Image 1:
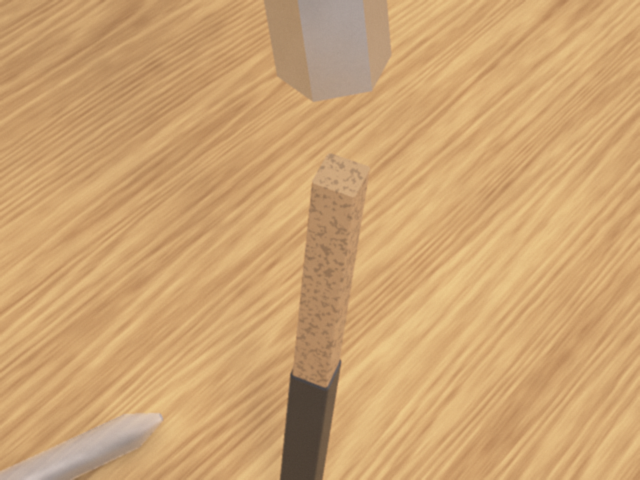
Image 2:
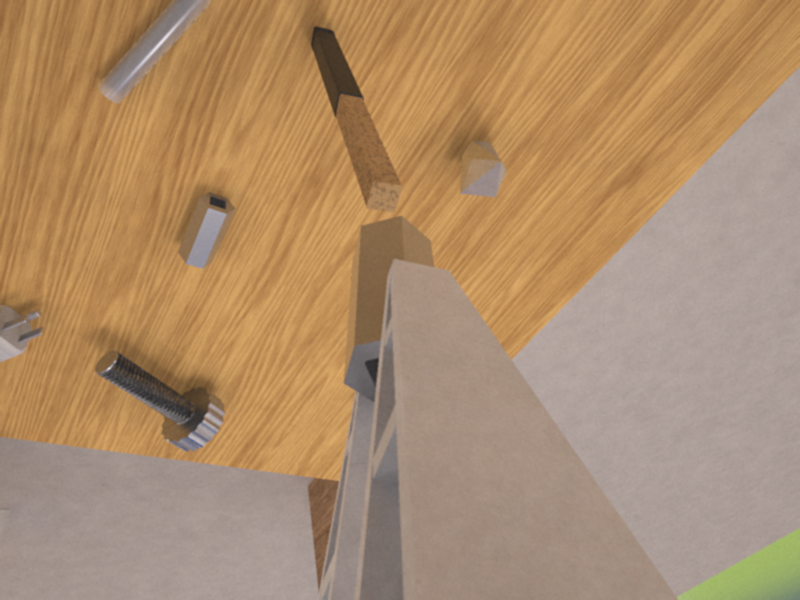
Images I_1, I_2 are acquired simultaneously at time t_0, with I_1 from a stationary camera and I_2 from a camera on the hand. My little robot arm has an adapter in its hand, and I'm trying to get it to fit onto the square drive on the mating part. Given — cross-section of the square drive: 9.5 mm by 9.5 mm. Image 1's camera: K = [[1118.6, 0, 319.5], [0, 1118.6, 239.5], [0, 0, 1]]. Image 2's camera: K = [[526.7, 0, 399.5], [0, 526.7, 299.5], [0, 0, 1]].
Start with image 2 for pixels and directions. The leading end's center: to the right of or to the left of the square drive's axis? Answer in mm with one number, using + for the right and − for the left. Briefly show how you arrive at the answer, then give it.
Leading end at (391, 249), square drive at (384, 197)
Gap along the axis ≈ 27.8 mm
Pushed straight on, it lands at (372, 196)
Its miss has a component of 11.2 px to the left
Scale that way ≈ 3.27 px/mm
Offset = 11.2 / 3.27 = 3.4 mm
Answer: -3.4

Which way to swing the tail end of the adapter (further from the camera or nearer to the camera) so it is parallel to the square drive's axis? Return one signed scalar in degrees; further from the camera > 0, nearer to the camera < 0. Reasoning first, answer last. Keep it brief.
Leading end at (391, 249)
10 mm back along its center line: (391, 271)
If it were straight, that would be at (399, 272)
The difference has a component of 3.2 px nearer to the camera
At about 3.01 px/mm, that's 3.2 / 3.01 = 1.1 mm
Its tail end leans asin(1.1 / 10) = 6° that way, so its leading end points further from the camera
Answer: 6

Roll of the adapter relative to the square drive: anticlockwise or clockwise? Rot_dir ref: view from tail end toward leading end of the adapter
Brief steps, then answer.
Across its leading end, its midline runs from (355, 258) to (428, 240)
Matched to the square drive, that would run from (353, 241) to (427, 257)
So it's rolled about 31° anticlockwise
Answer: Anticlockwise

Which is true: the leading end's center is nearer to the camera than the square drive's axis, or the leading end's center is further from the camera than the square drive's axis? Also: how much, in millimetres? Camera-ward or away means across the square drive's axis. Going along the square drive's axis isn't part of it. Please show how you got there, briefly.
Image 2: leading end at (391, 249), square drive at (384, 197)
Image 1: leading end at (334, 67), square drive at (341, 174)
Let g be the gap along the axis, d the offset away from image 2's camera, and s the offset to the right in image 2
s ≈ -3.4 mm
In image 2 it looks 13.4 mm out along the axis: 0.54 g + 0.84 d + 0.02 s = 13.4
In image 1 it looks 19.7 mm out along the axis: 0.69 g - 0.7 d + 0.2 s = 19.7
Solving: g = 27.7 mm, d = -1.8 mm
Answer: 1.8 mm nearer
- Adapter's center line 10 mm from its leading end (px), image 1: (328, 22)
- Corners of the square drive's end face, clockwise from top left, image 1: (328, 152), (370, 167), (354, 197), (310, 182)
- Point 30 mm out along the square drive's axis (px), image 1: (355, 63)
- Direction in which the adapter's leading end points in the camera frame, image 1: [0.11, 0.69, 0.71]
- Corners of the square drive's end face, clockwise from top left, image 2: (373, 181), (403, 185), (394, 212), (366, 208)
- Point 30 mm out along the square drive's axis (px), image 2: (406, 254)
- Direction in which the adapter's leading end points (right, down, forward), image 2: [-0.03, -0.63, 0.78]
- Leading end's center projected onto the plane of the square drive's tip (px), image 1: (323, 169)

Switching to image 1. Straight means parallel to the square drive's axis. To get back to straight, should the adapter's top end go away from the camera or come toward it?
Toward

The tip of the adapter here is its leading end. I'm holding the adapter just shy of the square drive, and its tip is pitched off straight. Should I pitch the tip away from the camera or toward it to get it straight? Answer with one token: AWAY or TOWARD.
AWAY

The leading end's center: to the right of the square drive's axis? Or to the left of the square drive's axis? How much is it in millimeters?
3.8 mm left

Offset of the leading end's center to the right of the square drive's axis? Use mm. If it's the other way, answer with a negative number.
-3.8
